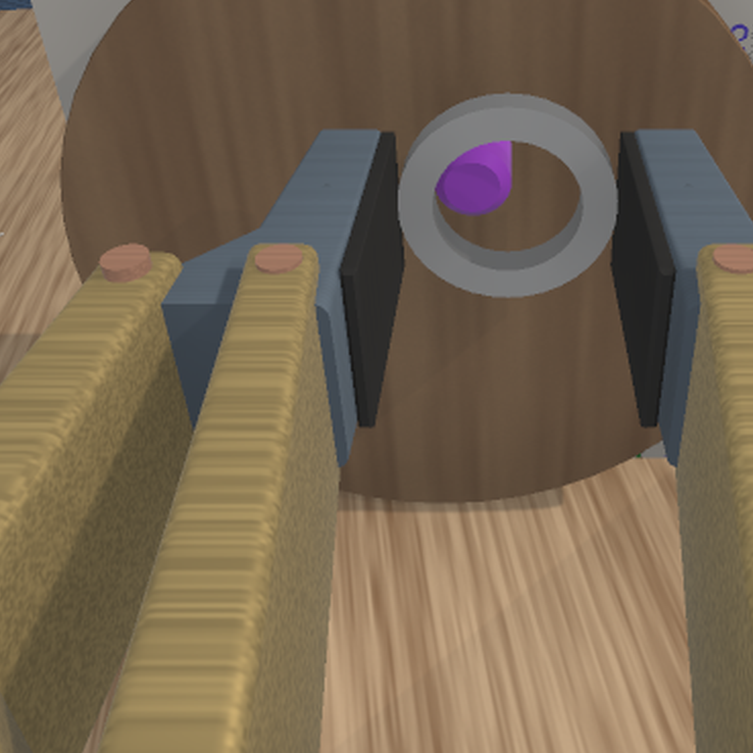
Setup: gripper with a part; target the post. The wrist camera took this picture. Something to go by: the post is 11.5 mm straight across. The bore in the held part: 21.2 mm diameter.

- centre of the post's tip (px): x=472, y=187
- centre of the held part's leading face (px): x=507, y=190
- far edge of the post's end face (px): x=471, y=211
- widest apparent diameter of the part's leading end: 212 px
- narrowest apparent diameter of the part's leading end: 184 px
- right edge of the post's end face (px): x=500, y=188
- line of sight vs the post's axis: 30°
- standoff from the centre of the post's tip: 1 mm
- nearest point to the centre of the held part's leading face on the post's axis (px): x=471, y=192
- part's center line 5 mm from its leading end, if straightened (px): x=507, y=208
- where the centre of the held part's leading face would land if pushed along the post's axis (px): x=507, y=186
